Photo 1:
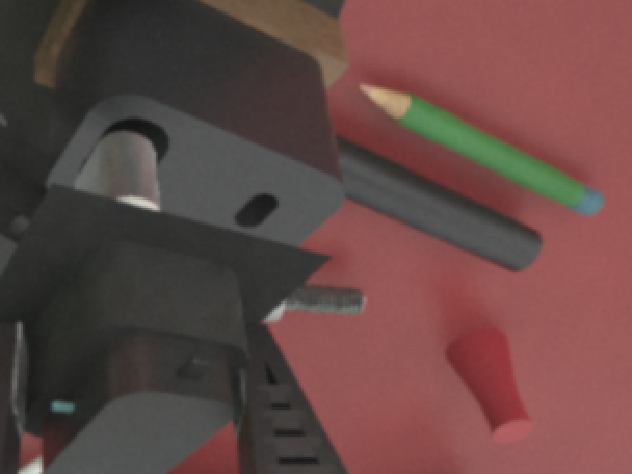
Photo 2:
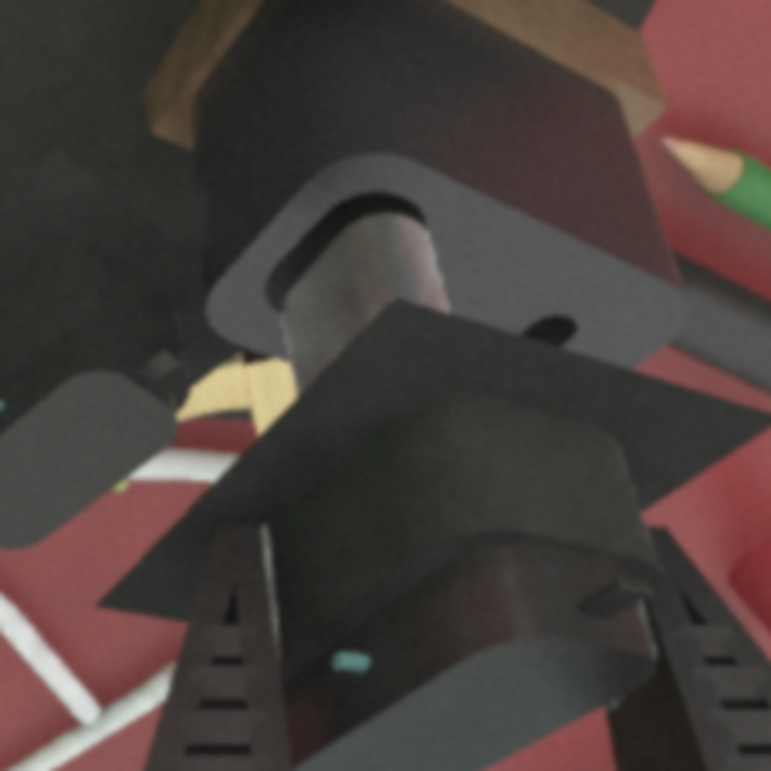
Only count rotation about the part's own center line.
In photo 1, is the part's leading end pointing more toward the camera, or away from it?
away
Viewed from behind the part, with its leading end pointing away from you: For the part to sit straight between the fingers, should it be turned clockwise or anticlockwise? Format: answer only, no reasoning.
anticlockwise
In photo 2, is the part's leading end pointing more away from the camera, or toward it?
away
